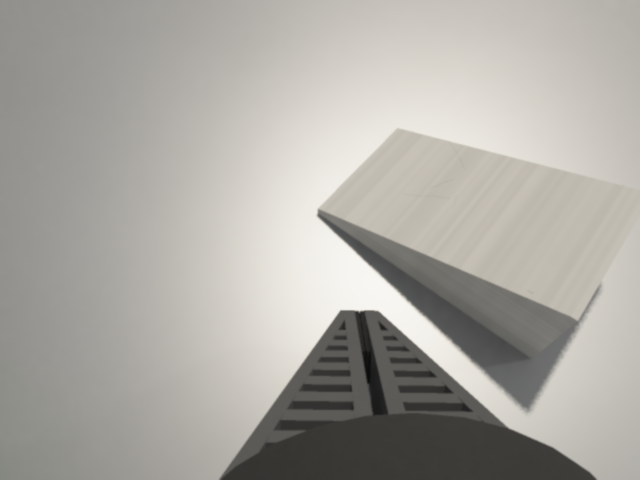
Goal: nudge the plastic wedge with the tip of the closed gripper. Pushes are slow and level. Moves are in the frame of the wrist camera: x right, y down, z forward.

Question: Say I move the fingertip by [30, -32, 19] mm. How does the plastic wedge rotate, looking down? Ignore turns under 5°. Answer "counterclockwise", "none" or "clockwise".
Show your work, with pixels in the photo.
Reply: The push goes from [358, 324] to [439, 223].
In the photo, it goes mostly up.
The center of mass is at [493, 232].
The push's line passes left of the center of mass.
Pushing up, left of the center of mass, turns it clockwise.
Answer: clockwise
